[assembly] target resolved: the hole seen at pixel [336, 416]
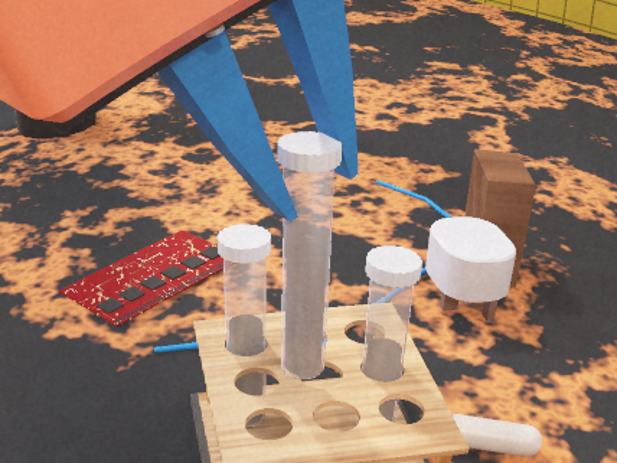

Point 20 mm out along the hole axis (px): (340, 368)
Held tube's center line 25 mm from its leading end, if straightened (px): (304, 305)
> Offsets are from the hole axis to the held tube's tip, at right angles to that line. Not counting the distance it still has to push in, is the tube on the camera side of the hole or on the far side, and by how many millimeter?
On the far side, 13.5 mm.
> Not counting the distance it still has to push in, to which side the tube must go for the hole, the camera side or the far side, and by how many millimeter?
To the camera side, 13.5 mm.
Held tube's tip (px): (302, 367)
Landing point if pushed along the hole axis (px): (301, 388)
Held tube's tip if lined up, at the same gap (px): (338, 395)
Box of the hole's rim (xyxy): [312, 400, 360, 432]
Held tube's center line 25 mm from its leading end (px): (304, 305)
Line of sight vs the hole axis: 49°
